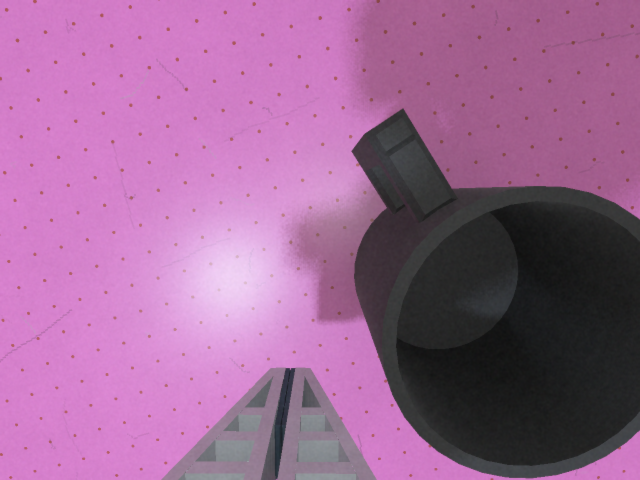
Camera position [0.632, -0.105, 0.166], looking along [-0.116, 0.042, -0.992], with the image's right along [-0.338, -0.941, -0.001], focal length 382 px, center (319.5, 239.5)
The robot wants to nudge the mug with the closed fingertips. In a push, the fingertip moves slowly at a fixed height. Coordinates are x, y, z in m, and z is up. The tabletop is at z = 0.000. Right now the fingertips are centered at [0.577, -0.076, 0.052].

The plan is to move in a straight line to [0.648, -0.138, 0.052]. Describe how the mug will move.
It slides, and turns clockwise by about 15° (seen from above).
